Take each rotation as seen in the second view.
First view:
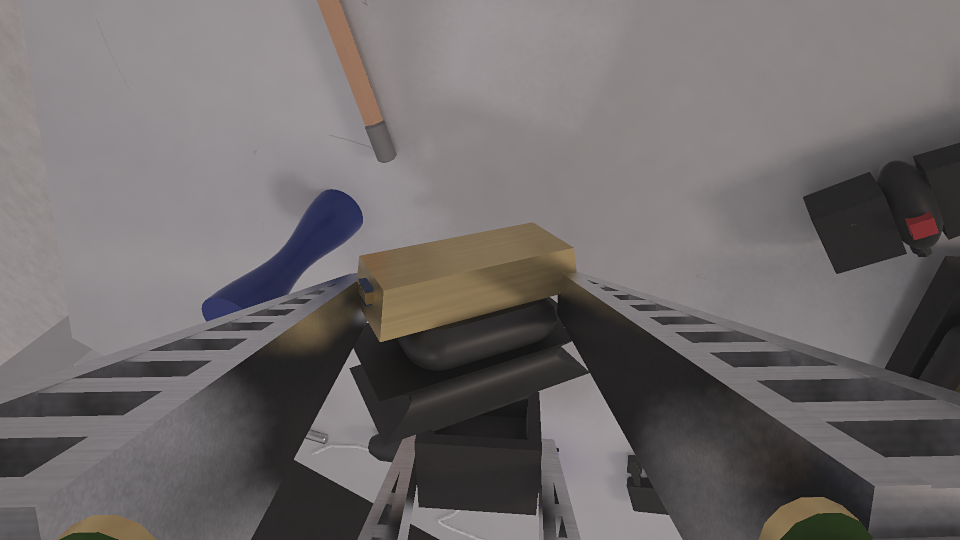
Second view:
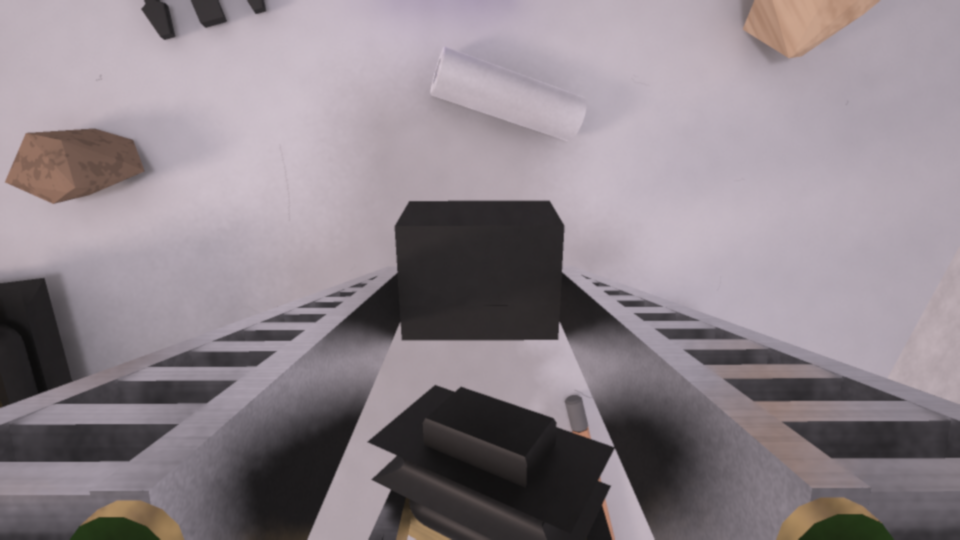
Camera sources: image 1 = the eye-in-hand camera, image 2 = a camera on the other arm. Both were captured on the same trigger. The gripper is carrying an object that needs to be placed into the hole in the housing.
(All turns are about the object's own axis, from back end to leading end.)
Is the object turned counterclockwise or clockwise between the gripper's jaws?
Clockwise
